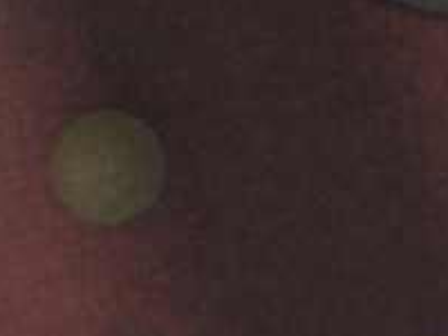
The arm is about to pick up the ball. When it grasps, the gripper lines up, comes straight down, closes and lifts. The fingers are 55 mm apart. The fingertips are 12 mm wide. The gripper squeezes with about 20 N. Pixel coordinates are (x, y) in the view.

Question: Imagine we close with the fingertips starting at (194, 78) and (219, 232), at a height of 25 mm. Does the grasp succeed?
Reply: No
